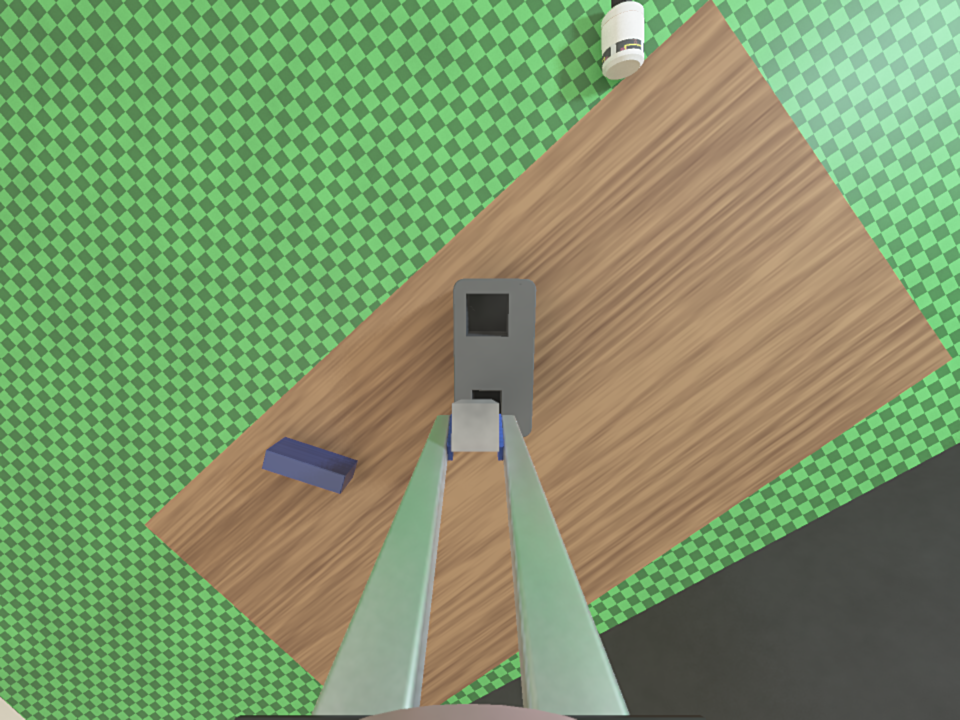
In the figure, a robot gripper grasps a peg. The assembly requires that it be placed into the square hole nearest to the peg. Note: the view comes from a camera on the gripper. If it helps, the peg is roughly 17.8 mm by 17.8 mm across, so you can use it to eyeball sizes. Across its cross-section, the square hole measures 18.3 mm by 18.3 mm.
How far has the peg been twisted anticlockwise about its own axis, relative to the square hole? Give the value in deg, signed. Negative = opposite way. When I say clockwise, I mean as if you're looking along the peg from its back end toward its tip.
0

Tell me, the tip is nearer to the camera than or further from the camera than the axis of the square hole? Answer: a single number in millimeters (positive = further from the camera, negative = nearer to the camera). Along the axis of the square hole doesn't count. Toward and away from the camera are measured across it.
2.1

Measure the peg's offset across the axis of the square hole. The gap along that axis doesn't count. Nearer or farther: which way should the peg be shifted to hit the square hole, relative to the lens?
Nearer

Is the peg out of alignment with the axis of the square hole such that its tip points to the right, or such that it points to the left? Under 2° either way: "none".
none

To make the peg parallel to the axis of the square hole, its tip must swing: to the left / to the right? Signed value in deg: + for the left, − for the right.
-1

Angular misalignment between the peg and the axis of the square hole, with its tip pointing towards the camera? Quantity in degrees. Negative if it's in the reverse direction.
-16

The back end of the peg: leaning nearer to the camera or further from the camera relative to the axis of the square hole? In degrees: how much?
nearer, 16°

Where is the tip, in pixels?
(476, 414)

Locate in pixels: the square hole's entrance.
(486, 404)

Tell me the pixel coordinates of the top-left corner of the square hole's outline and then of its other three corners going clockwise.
(472, 390), (501, 390), (501, 418), (472, 418)

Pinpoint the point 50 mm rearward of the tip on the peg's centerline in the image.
(475, 421)

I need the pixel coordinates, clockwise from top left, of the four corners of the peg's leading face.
(461, 399), (491, 399), (491, 429), (461, 429)

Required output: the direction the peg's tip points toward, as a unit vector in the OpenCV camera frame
[0.00, 0.09, 1.00]

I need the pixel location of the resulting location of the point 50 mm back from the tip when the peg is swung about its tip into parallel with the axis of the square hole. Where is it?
(471, 451)

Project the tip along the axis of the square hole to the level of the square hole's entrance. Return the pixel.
(477, 406)

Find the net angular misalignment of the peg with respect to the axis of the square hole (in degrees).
16°
